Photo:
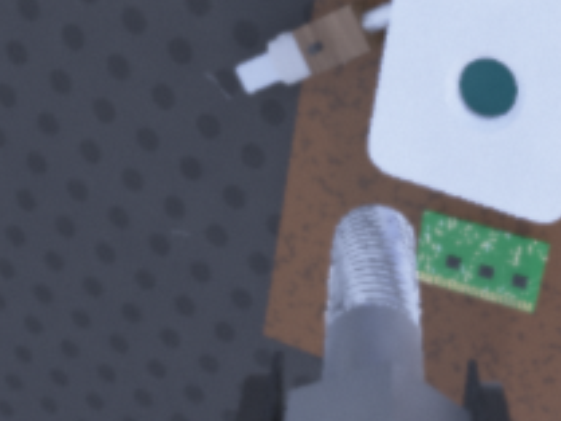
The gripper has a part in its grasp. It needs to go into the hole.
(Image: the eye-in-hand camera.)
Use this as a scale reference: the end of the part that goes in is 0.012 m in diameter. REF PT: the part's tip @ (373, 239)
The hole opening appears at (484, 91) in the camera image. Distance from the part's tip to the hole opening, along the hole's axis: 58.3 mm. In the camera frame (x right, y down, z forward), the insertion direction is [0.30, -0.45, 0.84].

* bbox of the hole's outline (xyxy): [453, 60, 515, 122]
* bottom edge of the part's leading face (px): (375, 273)
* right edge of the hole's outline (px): (515, 94)
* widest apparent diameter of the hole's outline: 64 px
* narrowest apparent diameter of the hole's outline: 60 px
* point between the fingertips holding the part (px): (373, 404)
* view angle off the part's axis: 28 degrees
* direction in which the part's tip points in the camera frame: [-0.06, -0.52, 0.85]
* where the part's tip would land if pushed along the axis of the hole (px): (477, 124)
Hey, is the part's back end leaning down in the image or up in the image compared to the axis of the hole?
down
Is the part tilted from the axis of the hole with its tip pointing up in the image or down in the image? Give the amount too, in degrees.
3 degrees up
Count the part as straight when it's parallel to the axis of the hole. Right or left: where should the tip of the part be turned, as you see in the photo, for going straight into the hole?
right
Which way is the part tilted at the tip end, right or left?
Left
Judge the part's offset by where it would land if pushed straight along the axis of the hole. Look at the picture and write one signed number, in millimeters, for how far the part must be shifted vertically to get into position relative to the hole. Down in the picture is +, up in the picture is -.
-7 mm
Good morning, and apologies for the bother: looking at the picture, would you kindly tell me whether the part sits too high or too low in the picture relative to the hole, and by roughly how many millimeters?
Too low, by 7 mm
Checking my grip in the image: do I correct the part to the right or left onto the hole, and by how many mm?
Right, 1 mm
